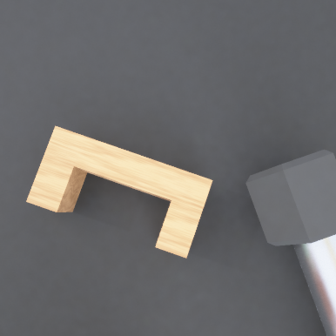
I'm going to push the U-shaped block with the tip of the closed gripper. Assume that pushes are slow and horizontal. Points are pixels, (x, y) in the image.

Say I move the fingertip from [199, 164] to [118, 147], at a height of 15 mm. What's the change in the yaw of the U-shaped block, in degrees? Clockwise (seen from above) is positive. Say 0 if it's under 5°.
0
